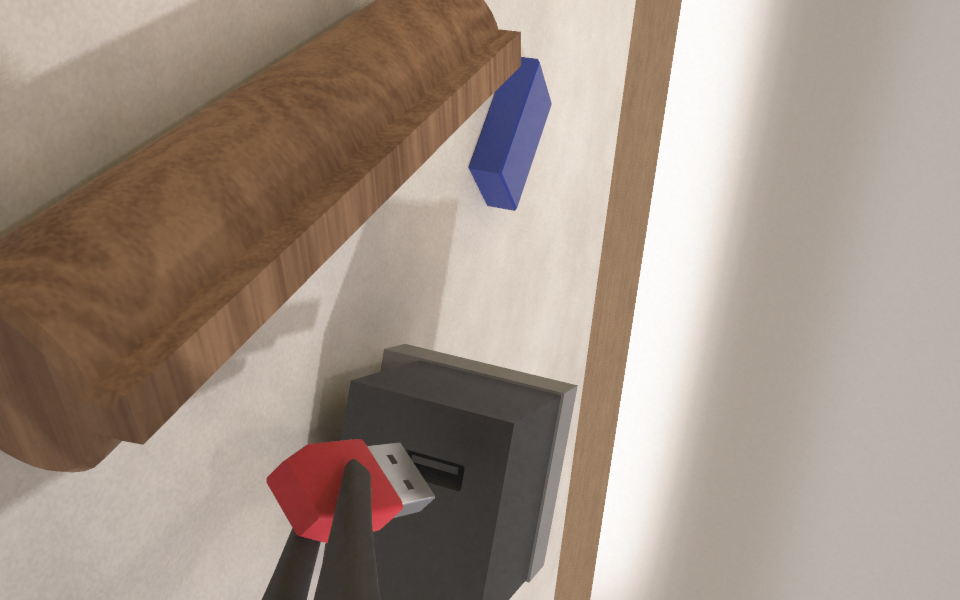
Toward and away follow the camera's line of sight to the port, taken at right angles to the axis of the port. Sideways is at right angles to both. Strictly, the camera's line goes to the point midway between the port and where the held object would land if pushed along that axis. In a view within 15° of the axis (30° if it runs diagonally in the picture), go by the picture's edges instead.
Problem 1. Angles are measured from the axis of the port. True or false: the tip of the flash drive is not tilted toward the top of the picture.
True
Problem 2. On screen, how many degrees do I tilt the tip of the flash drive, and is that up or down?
11°, up
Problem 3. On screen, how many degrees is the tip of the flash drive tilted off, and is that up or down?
11°, down
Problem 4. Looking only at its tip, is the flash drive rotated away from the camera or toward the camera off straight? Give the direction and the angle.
Toward the camera, 3°
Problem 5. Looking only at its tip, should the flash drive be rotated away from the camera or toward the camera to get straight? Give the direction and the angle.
Away from the camera, 3°
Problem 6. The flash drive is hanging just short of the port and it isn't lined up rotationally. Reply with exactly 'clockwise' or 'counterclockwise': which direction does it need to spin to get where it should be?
counterclockwise
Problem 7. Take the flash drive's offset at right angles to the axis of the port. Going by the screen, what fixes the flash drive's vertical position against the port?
Bring it lower
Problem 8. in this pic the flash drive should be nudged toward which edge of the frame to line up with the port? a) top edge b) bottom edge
b
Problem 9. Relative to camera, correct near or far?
Far
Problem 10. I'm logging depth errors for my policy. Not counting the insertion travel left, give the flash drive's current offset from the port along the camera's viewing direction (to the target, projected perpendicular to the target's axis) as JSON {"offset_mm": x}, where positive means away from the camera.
{"offset_mm": -1.1}
